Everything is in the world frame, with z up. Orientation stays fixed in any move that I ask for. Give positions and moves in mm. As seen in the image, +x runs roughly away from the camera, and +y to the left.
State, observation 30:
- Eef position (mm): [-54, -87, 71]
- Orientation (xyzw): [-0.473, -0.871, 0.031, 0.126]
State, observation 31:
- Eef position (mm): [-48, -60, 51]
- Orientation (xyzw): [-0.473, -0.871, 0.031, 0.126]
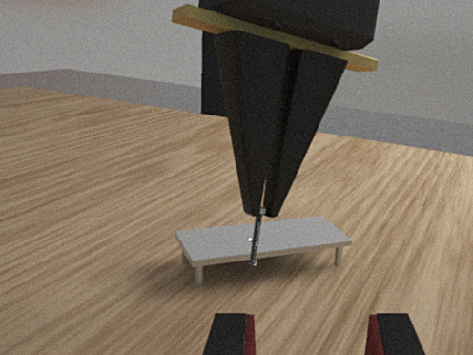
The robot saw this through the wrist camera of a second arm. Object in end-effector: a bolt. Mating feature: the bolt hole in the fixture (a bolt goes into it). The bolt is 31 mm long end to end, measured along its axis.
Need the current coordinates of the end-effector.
[-48, -60, 51]
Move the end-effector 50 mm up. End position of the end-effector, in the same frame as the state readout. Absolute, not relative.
[-48, -60, 101]
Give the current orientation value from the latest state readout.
[-0.473, -0.871, 0.031, 0.126]
